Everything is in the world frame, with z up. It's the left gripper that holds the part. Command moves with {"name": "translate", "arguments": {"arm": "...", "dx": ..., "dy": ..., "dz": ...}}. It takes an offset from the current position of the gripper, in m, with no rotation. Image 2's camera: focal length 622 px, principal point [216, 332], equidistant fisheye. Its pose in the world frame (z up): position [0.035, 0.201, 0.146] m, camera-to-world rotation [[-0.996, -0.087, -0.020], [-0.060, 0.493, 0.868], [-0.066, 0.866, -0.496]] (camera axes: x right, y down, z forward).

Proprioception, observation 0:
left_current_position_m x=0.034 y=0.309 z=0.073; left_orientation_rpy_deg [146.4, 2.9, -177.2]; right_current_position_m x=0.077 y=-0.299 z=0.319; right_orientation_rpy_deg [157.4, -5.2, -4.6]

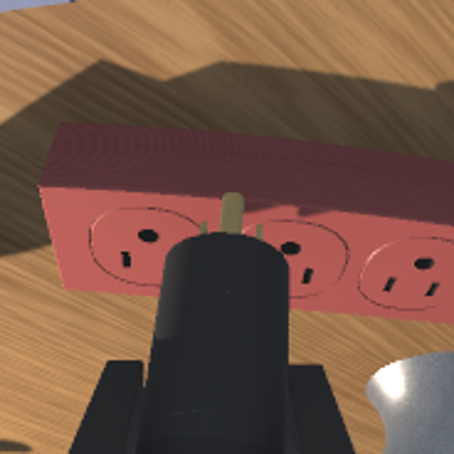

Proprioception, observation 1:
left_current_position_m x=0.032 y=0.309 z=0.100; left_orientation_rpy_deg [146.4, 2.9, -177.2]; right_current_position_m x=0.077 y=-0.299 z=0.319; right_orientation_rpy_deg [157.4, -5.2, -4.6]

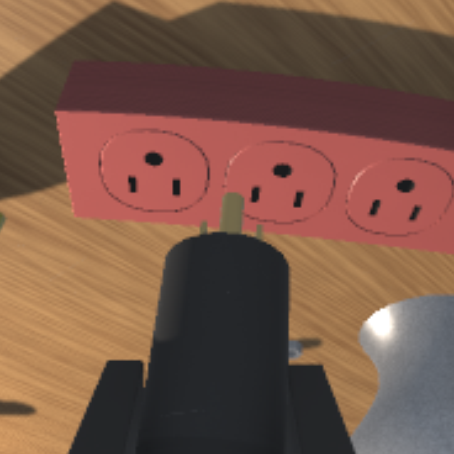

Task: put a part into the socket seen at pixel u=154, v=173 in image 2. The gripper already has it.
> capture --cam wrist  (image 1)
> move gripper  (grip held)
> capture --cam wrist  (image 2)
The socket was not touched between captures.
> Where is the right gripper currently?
x=0.077 y=-0.299 z=0.319
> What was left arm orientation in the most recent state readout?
[146.4, 2.9, -177.2]
